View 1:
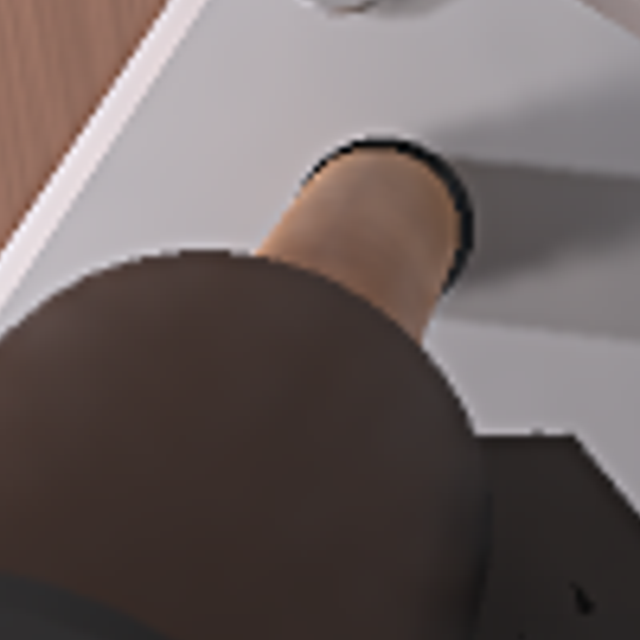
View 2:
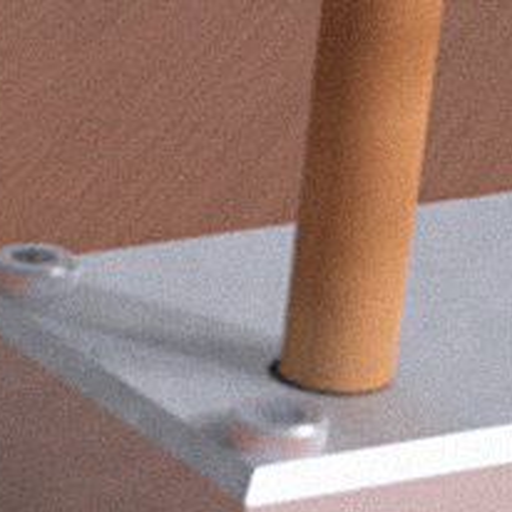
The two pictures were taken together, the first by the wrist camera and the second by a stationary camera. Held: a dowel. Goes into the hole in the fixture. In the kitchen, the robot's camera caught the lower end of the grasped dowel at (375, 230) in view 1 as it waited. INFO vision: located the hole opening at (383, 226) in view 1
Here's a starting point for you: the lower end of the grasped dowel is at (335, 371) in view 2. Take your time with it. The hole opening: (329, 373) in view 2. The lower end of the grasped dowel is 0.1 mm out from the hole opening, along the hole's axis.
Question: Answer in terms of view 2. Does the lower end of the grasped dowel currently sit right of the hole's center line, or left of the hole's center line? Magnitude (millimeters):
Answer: right, 0.4 mm

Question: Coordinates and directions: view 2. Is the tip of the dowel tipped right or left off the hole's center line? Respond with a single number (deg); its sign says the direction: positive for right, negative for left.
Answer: 0

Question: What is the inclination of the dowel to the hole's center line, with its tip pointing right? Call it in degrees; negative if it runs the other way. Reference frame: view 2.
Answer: 0
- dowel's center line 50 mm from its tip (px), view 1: (196, 547)
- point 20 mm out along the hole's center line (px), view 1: (333, 318)
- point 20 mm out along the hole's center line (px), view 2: (364, 94)
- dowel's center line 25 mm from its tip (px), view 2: (379, 20)
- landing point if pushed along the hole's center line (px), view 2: (335, 373)
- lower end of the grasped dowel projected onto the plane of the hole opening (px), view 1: (376, 229)
